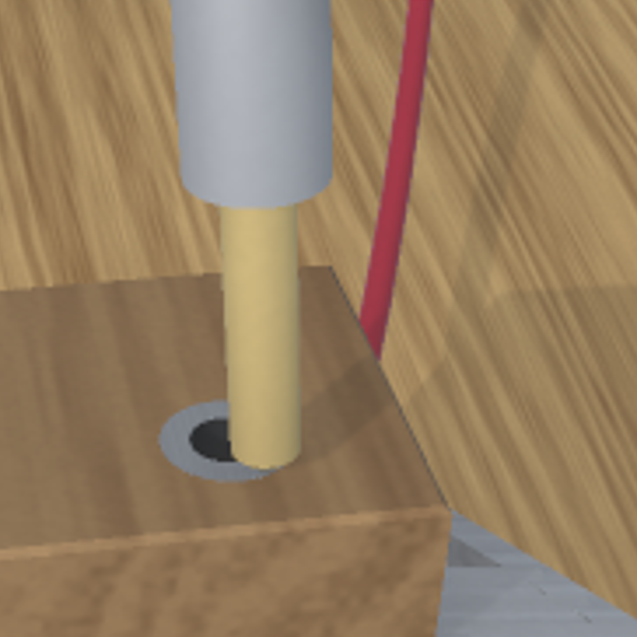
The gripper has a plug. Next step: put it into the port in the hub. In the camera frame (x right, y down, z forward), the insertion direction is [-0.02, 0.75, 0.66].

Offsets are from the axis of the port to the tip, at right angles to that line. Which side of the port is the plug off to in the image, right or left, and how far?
Right, 2.2 mm
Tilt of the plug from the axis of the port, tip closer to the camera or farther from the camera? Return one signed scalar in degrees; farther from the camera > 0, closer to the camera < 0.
0.8
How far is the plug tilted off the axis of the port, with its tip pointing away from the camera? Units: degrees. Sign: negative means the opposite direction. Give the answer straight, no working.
0.8
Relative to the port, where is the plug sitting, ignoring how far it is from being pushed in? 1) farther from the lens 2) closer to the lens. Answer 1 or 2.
2
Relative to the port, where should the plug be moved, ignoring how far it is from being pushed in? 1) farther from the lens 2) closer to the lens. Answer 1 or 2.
1
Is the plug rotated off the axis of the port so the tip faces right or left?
Right
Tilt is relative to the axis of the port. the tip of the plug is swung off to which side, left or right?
right
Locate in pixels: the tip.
(265, 455)
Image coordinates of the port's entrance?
(228, 440)
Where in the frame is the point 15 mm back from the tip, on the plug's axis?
(258, 224)
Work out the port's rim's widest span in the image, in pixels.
78
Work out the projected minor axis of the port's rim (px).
45
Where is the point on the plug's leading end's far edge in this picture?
(266, 441)
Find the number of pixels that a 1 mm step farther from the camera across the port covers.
9.9
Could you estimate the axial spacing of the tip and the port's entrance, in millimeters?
1.1
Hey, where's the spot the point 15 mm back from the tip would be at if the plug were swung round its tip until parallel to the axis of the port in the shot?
(277, 222)
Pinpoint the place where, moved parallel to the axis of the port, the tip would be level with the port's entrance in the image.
(265, 471)
